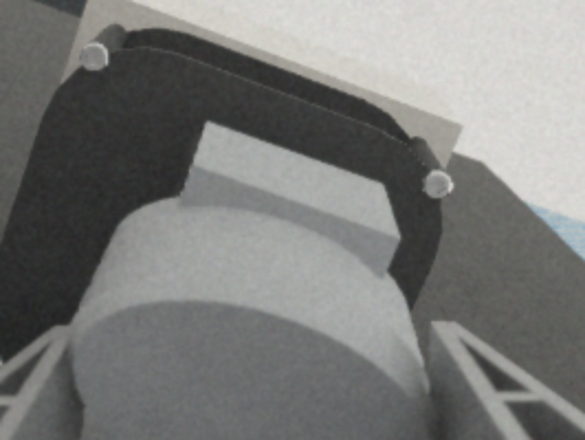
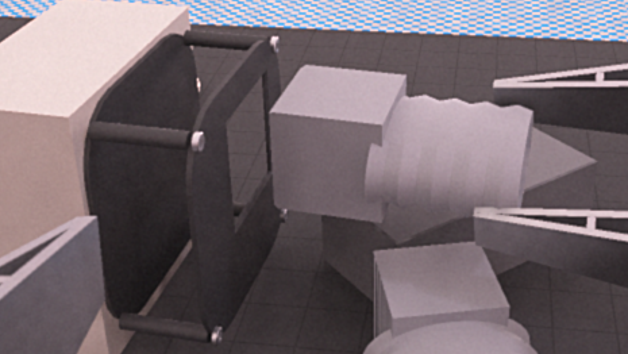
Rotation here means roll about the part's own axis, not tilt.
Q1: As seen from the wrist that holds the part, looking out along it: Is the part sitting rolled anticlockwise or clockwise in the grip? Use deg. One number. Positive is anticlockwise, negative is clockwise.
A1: -21
